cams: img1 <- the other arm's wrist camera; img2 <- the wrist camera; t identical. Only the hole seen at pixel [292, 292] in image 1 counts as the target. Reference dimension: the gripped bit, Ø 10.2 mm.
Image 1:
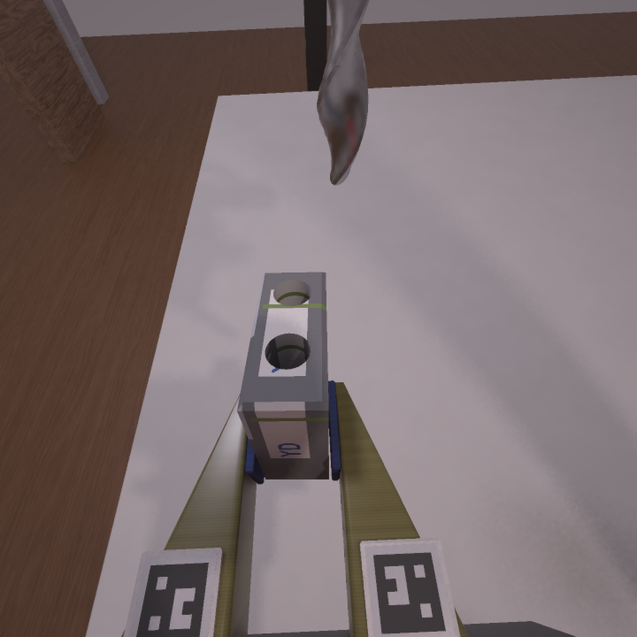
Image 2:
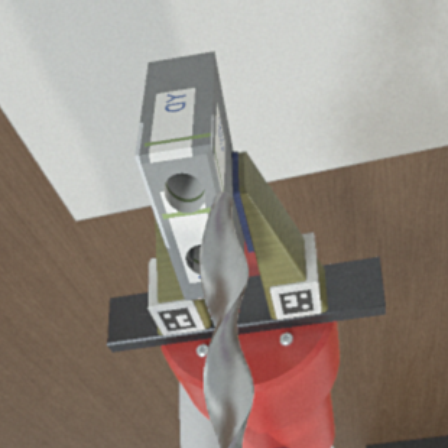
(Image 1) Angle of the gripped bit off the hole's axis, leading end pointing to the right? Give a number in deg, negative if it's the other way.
1
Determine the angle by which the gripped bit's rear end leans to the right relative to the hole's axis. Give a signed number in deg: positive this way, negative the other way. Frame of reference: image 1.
-1
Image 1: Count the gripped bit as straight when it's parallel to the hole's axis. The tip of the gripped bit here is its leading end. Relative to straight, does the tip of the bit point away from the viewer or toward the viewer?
away
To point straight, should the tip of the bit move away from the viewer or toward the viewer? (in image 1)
toward
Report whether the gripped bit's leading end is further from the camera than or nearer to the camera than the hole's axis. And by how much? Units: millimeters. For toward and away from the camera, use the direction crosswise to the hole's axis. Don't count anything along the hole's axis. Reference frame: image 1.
Further, 12.6 mm
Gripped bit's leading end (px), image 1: (340, 170)
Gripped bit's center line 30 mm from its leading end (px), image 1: (345, 11)
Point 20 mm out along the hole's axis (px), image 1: (285, 227)
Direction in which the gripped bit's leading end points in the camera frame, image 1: [0.04, 0.42, 0.91]
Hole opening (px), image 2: (184, 193)
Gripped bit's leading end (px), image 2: (221, 208)
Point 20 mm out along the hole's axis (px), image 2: (180, 247)
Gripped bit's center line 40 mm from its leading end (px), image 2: (229, 391)
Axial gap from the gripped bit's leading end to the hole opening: 27.3 mm
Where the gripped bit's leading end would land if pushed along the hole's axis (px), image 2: (223, 131)
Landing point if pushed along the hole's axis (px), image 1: (338, 262)
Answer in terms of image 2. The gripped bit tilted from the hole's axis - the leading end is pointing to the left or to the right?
Left
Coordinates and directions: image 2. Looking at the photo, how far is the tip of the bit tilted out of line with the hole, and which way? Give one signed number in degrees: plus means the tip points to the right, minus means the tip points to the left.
-5°
